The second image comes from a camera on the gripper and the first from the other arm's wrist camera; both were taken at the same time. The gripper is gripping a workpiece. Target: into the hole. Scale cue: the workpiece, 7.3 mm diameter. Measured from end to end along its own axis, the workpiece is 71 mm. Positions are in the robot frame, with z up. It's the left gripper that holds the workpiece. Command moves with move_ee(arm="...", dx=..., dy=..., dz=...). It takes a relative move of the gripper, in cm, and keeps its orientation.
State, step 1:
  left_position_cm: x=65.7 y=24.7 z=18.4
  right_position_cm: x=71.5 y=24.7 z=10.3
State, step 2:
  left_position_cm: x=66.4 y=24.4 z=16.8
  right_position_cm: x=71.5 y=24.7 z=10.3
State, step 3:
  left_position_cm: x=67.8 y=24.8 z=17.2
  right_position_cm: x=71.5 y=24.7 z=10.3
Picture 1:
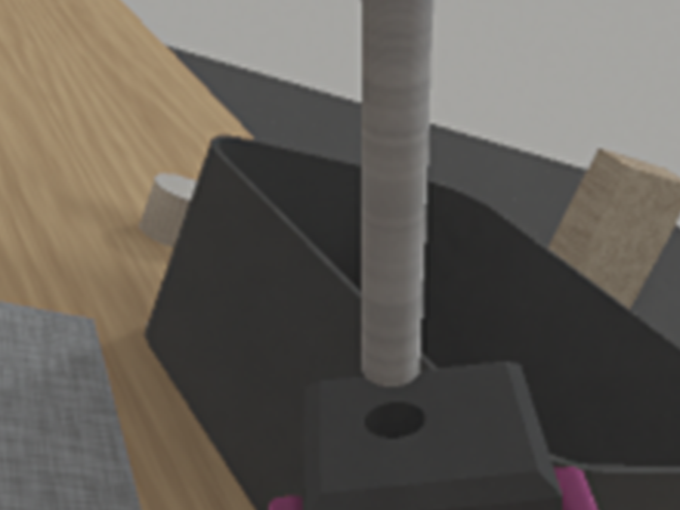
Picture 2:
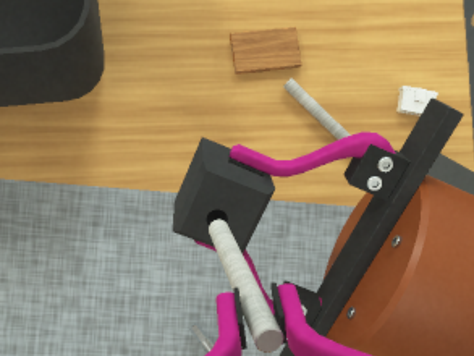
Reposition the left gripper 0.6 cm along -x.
move_ee(arm="left", dx=-0.6, dy=0.0, dz=0.0)
